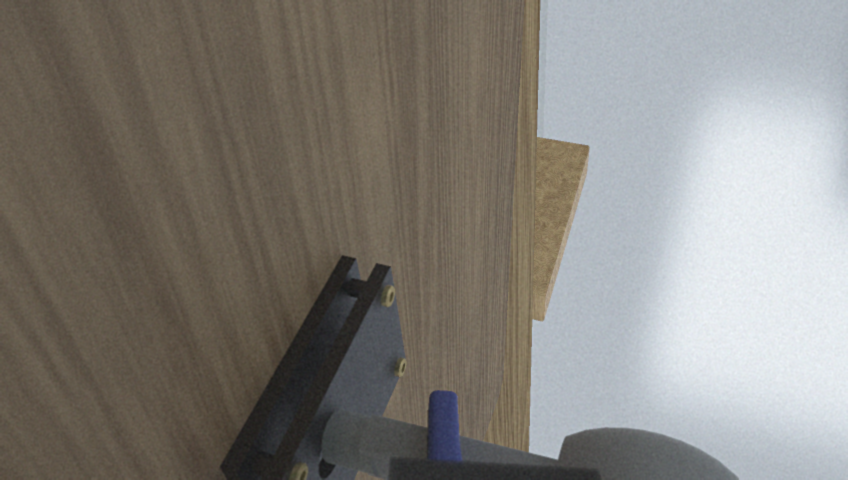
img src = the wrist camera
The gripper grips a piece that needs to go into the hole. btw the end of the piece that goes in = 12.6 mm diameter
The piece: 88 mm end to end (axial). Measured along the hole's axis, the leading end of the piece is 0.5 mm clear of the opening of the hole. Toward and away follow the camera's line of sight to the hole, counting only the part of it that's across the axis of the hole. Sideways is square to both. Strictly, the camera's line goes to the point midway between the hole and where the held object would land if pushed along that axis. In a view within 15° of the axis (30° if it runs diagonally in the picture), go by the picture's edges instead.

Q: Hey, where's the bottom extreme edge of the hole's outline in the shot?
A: (322, 479)
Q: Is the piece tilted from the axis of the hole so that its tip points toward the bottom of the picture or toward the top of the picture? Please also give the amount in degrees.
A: down, 2.4°
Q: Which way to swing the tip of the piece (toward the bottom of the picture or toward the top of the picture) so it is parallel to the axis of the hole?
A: up
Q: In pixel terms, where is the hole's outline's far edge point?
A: (341, 452)
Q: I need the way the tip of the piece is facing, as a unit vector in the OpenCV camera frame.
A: [-0.94, -0.15, 0.32]
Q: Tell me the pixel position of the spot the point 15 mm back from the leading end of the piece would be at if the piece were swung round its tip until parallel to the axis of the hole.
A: (391, 453)
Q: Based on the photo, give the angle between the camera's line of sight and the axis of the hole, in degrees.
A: 70.9°
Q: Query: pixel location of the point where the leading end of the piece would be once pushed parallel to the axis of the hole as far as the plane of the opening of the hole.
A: (331, 434)
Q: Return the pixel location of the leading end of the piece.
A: (333, 435)
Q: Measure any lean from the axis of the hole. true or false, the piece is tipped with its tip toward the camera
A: false
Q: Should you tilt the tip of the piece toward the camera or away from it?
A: toward
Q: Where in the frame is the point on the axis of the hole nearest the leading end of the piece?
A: (334, 450)
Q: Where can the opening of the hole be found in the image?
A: (332, 449)
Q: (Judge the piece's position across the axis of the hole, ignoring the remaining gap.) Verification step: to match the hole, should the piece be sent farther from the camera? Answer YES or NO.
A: YES
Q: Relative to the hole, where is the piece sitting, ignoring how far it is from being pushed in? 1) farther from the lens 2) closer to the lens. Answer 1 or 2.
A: 2
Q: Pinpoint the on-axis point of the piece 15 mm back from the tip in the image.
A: (391, 450)
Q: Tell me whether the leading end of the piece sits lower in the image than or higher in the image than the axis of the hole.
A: higher
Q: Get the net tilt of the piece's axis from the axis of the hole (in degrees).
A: 3.7°
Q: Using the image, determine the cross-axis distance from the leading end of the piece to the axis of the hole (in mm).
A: 5.2 mm
